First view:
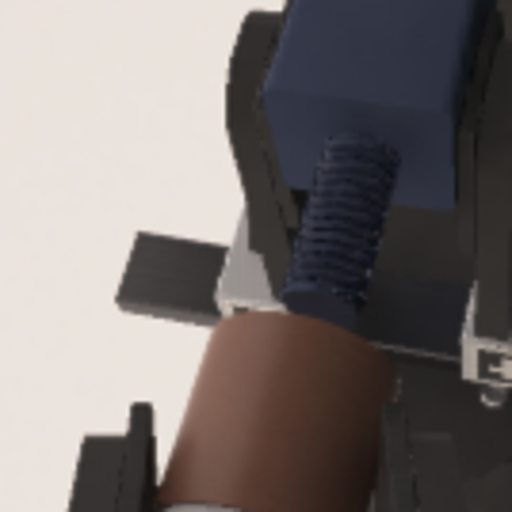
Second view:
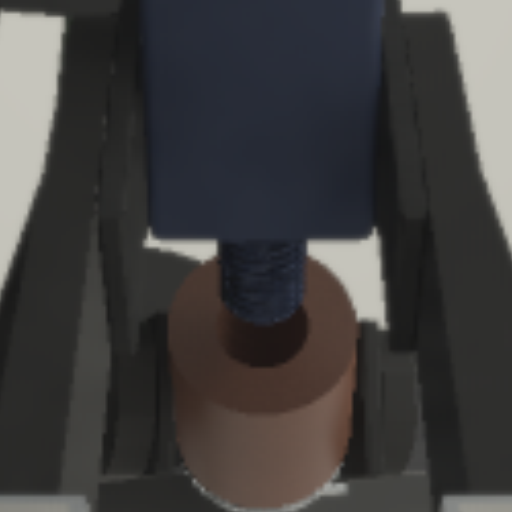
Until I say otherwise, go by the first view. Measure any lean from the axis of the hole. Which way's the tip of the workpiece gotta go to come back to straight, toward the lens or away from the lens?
Toward
